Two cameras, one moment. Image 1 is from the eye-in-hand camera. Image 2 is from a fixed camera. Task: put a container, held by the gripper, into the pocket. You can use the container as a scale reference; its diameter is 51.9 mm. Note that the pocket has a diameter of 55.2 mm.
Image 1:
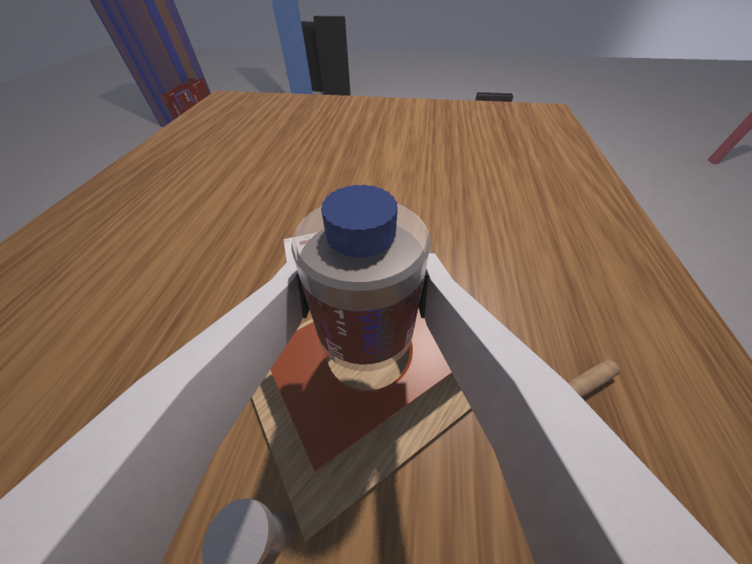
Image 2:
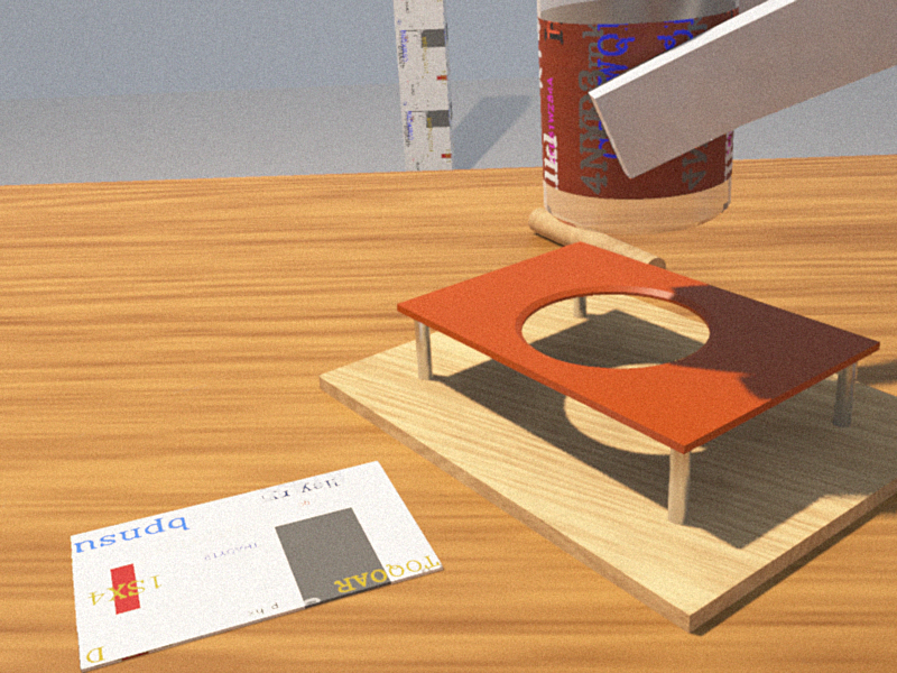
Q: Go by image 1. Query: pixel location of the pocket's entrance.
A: (368, 347)
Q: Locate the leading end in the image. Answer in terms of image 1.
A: (365, 327)
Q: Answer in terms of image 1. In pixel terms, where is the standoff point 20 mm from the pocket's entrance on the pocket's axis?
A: (367, 332)
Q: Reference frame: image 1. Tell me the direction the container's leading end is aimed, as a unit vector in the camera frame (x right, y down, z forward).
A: [0.00, 0.64, 0.77]
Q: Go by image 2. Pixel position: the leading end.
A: (635, 206)
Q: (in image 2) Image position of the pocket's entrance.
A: (614, 323)
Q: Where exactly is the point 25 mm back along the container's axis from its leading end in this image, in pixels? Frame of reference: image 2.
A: (636, 119)
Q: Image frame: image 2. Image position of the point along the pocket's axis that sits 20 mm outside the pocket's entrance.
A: (615, 260)
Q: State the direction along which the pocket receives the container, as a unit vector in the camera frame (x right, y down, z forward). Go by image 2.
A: [0.06, 0.91, 0.41]
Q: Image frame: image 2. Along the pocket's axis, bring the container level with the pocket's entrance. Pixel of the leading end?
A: (633, 321)
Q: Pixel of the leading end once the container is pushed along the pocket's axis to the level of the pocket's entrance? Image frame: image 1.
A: (368, 355)
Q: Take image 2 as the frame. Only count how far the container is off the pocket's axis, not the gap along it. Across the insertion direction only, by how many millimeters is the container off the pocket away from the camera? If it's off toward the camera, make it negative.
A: +1 mm
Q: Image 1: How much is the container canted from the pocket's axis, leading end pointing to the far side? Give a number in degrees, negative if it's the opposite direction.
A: -1
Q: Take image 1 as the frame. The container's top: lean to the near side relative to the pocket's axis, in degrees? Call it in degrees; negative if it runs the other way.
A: -1
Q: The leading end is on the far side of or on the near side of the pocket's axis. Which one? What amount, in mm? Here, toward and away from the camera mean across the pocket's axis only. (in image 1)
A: 6 mm to the near side
